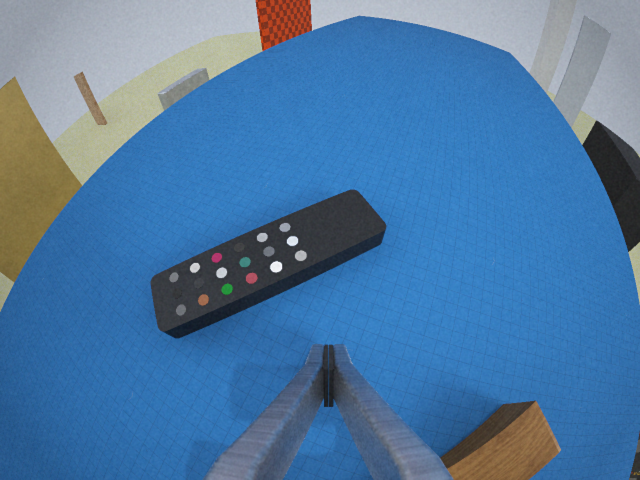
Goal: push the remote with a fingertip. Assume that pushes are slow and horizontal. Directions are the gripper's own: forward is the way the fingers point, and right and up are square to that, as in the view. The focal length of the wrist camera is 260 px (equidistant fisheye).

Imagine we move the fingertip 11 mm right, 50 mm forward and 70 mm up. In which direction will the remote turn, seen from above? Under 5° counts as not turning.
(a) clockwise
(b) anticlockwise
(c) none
b

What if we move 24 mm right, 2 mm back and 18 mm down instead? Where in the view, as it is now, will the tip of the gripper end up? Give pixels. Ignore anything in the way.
(373, 389)
